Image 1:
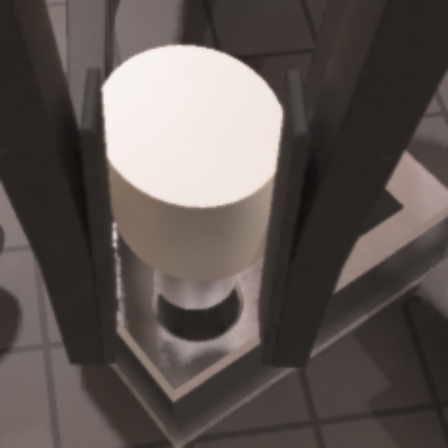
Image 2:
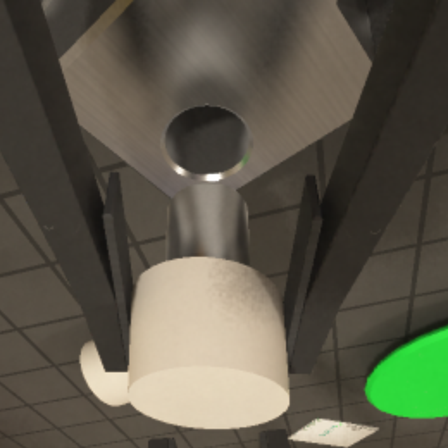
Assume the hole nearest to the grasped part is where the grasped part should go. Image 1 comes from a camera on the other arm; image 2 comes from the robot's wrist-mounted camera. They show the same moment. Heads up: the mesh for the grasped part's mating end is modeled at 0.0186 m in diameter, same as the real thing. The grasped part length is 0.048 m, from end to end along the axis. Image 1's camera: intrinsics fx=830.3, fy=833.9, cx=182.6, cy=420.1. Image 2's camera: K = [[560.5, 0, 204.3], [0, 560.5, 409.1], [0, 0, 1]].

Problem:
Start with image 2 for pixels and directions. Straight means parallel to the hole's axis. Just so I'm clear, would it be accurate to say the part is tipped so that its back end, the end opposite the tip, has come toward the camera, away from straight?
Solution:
No
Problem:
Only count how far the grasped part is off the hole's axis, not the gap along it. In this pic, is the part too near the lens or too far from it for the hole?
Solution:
Too far
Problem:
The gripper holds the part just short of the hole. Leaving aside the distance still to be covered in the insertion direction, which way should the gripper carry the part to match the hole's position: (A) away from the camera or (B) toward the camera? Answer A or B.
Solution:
B
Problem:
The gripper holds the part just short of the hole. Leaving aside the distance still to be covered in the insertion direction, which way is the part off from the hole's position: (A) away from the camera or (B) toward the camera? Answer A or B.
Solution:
A
